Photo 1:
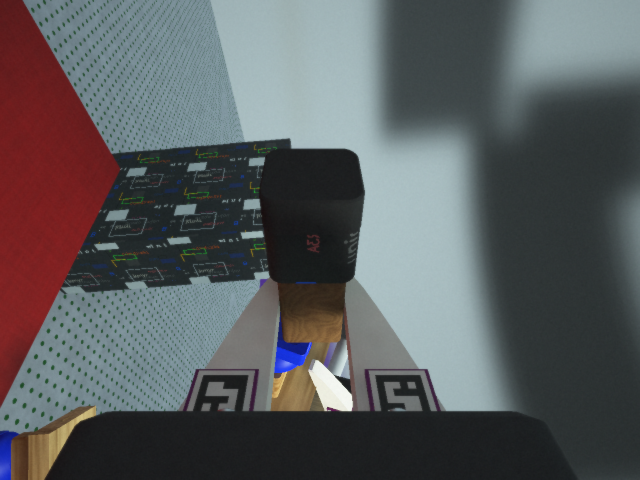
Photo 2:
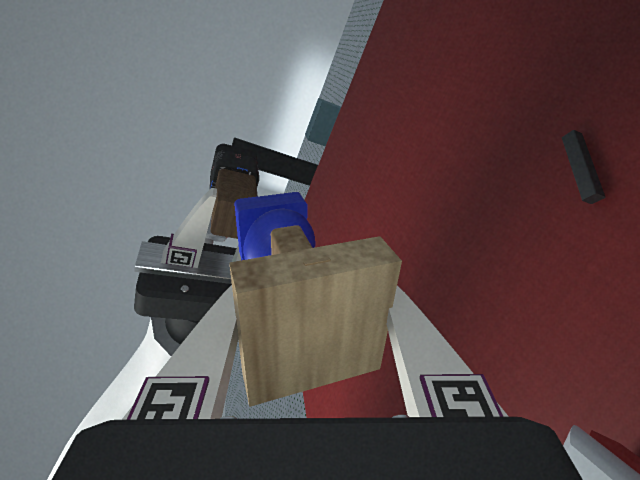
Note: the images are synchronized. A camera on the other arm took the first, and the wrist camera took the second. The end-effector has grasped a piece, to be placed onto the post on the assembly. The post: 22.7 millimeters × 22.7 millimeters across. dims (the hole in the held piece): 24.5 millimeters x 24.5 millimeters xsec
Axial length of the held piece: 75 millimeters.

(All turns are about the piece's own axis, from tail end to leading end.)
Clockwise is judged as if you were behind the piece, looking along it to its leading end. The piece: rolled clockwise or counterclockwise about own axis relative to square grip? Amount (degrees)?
clockwise, 2°

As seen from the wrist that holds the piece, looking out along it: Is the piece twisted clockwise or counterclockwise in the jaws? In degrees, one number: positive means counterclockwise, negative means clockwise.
-2

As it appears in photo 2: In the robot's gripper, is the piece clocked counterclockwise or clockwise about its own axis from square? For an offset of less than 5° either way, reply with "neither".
neither

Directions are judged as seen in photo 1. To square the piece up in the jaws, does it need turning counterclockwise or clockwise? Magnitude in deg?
clockwise, 2°
